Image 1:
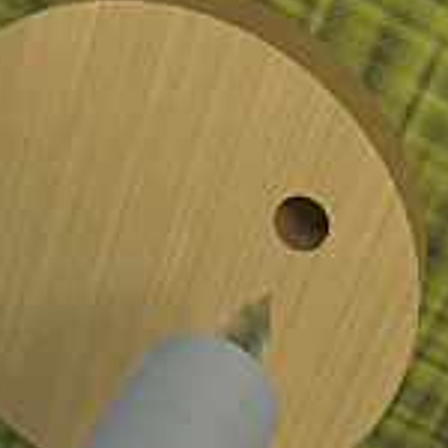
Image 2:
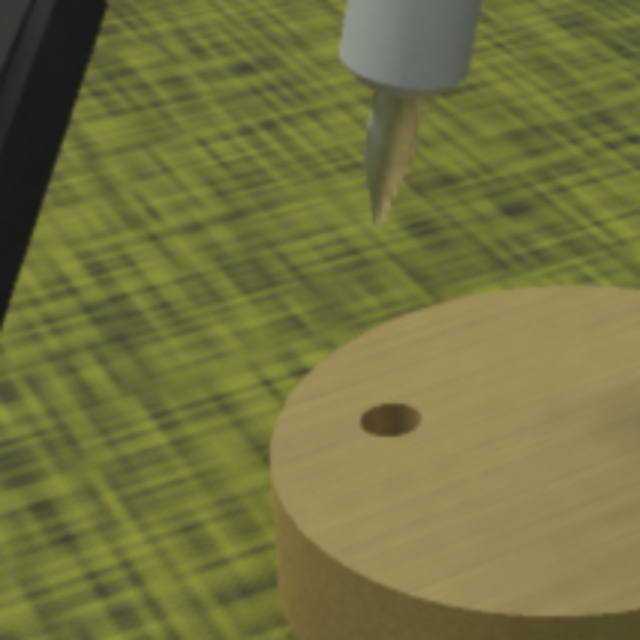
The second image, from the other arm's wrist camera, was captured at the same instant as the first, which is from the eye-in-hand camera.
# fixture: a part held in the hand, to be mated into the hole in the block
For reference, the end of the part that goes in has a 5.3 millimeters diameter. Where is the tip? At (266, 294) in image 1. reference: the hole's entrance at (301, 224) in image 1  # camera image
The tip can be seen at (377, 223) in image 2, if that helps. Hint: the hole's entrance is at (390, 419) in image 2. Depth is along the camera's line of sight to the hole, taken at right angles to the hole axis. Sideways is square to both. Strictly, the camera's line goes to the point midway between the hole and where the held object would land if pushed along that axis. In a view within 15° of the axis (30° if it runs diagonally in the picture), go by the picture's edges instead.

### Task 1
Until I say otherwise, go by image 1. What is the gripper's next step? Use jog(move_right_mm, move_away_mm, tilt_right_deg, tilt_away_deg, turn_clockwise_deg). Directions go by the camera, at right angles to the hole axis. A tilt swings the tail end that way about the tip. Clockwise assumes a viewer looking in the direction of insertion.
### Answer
jog(0.4, 0.7, 3, -11, 0)
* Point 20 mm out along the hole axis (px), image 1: (275, 283)
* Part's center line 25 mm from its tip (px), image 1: (186, 434)
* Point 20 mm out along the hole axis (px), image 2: (383, 263)
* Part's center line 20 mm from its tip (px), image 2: (405, 53)
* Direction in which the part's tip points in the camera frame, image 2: [-0.19, 0.93, 0.31]
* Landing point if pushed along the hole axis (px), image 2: (387, 423)
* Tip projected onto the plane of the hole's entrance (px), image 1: (300, 217)
